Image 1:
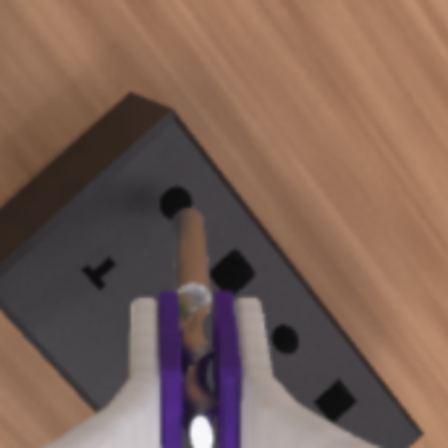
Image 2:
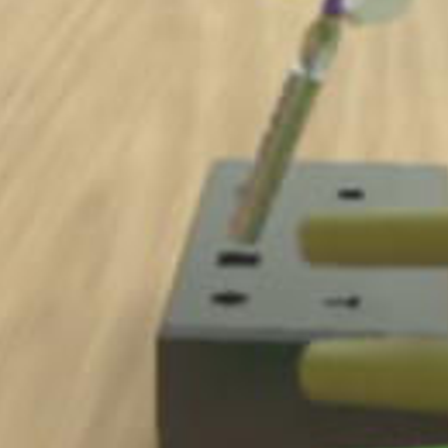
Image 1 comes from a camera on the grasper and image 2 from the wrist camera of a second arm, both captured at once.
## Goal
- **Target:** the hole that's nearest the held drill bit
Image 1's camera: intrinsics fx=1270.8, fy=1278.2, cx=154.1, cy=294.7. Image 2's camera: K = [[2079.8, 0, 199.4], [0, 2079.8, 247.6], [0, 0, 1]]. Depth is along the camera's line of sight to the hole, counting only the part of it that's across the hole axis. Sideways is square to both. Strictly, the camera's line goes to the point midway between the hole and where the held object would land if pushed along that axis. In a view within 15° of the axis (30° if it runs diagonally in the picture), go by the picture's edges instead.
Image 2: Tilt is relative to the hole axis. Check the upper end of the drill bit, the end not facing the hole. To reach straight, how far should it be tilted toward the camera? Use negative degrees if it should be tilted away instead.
-5°
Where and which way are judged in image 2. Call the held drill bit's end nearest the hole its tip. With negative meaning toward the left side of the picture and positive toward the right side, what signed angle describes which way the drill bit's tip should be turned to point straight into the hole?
+20°
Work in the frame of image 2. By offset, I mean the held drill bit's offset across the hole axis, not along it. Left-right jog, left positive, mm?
1 mm
